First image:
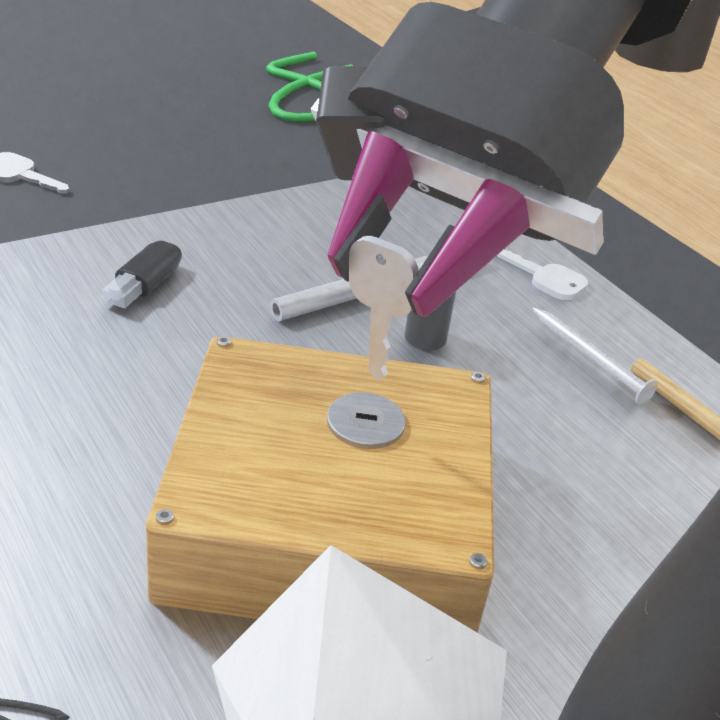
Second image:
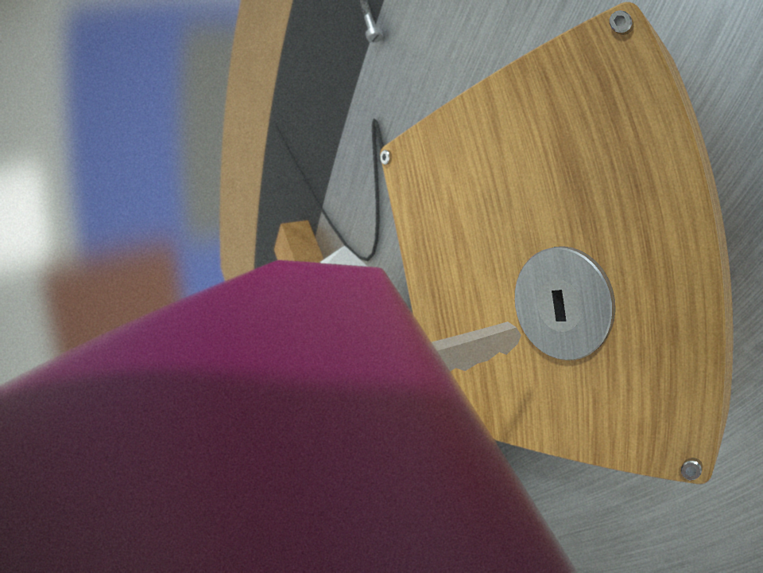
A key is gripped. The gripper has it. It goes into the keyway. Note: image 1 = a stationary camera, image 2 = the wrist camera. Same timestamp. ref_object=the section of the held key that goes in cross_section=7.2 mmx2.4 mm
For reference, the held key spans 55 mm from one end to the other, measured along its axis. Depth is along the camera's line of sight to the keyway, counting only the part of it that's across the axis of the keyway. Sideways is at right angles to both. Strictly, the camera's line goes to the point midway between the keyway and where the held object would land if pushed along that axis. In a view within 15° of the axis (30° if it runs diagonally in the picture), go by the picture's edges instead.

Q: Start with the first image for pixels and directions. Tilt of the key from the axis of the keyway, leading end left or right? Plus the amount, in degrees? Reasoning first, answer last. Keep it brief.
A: Leading end at [378, 378]
50 mm back along its center line: [383, 257]
If it were straight, that would be at [396, 258]
The difference has a component of 12.7 px left
At about 3.1 px/mm, that's 12.7 / 3.1 = 4.1 mm
Its tail end leans asin(4.1 / 50) = 5° that way, so its leading end points right
=> right, 5°
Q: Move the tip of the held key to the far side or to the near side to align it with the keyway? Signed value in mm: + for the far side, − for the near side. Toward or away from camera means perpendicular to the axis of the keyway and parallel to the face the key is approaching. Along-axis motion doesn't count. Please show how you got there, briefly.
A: The first image: leading end at [378, 378], keyway at [366, 416]
The second image: leading end at [515, 336], keyway at [559, 305]
Let g be the gap along the axis, d the offset away from the first image's camera, and s the offset to the right in the first image
s ≈ 2.3 mm
In the first image it looks 13.9 mm out along the axis: 0.76 g + 0.65 d = 13.9
In the second image it looks 11.0 mm out along the axis: 0.53 g - 0.8 d + 0.28 s = 11.0
Solving: g = 18.7 mm, d = -0.5 mm
=> 0.5
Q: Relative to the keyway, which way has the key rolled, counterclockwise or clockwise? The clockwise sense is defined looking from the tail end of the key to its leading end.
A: clockwise
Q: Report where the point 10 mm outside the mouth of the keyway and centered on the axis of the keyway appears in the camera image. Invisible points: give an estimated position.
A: [369, 395]
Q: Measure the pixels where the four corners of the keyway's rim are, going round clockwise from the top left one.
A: [356, 412], [377, 415], [377, 421], [355, 418]
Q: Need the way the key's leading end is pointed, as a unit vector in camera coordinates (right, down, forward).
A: [-0.03, 0.80, 0.60]
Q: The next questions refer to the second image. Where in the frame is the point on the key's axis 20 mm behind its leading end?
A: [445, 358]
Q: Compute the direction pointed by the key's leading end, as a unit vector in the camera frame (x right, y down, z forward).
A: [0.85, -0.10, 0.52]
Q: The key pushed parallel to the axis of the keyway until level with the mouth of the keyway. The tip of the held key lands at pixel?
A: [558, 315]
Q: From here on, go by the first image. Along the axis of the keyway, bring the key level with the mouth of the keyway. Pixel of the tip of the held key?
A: [372, 418]
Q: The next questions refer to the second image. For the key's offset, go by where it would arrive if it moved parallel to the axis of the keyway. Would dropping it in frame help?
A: No
